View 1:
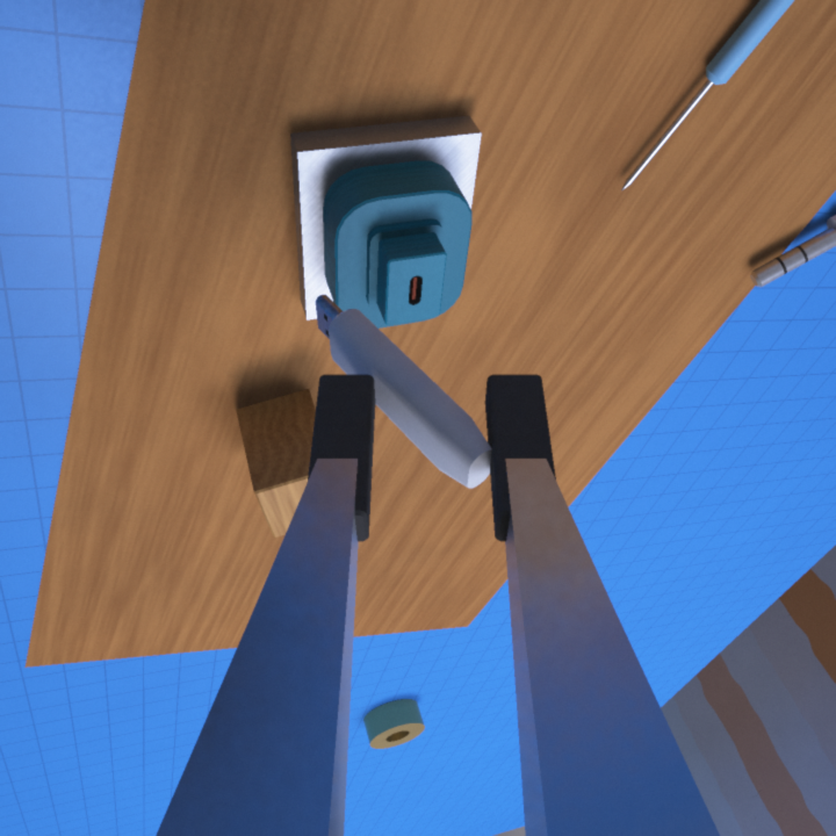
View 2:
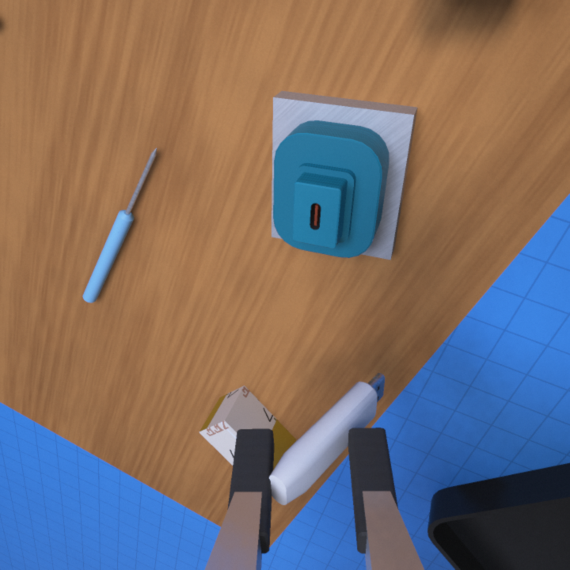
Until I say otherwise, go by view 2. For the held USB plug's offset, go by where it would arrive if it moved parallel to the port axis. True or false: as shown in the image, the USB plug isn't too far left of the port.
True

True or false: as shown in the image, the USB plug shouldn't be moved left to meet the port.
False

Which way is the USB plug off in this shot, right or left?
It's off to the right.

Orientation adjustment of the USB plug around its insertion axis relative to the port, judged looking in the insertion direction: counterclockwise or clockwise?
clockwise

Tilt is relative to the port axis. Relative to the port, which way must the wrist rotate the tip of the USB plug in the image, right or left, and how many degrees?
Left, 20 degrees

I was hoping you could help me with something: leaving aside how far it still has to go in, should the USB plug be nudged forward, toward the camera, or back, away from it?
forward

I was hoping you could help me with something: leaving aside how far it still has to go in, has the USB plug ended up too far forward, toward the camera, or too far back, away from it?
back
